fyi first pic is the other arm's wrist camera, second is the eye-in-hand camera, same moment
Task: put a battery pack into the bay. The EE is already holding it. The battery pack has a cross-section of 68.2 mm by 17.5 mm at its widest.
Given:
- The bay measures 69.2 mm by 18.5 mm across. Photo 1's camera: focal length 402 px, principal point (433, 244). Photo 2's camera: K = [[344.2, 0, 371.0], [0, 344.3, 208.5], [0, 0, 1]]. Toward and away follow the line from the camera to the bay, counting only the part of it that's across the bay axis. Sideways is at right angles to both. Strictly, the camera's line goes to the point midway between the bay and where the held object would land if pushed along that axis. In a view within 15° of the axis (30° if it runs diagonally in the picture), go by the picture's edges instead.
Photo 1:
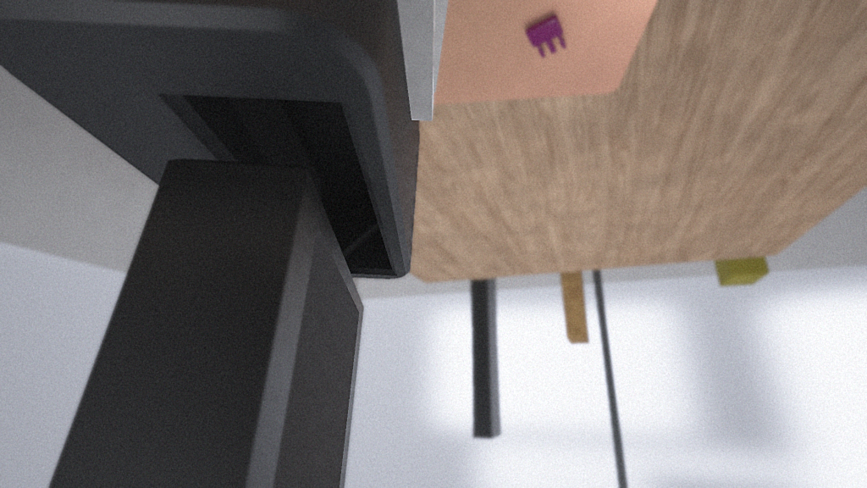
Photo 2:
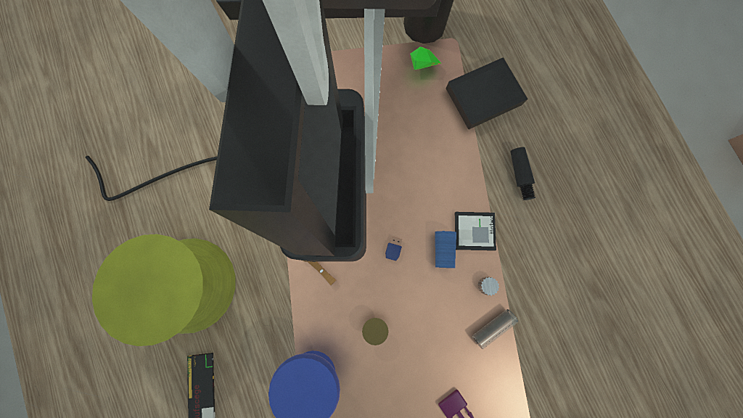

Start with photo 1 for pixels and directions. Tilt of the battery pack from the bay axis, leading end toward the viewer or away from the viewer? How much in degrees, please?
away, 4.0°
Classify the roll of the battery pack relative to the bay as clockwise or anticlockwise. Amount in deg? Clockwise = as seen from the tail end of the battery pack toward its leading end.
clockwise, 2.2°
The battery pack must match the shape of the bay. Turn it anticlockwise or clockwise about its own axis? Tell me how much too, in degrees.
anticlockwise, 2.2°
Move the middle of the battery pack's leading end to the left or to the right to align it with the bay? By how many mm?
right, 4 mm
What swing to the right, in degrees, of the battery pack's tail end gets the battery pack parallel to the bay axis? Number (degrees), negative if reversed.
+0.6
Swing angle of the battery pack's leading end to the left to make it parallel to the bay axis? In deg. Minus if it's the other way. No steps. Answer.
+0.6
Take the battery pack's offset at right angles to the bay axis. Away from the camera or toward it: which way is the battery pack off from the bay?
away
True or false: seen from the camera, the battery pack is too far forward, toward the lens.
False
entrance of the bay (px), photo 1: (328, 224)
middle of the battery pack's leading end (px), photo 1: (304, 256)
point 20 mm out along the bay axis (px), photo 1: (313, 328)
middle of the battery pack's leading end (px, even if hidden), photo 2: (320, 184)
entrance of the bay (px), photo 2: (334, 174)
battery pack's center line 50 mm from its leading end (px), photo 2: (298, 137)
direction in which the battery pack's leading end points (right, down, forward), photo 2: [0.01, 0.24, 0.97]
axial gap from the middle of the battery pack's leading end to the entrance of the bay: 5 mm
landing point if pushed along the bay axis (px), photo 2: (322, 186)
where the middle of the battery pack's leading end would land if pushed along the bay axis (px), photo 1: (308, 234)
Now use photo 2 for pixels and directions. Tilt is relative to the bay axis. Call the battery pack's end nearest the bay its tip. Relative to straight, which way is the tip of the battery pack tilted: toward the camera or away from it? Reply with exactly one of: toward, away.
toward
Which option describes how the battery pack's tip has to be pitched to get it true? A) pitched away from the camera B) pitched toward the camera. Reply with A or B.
A
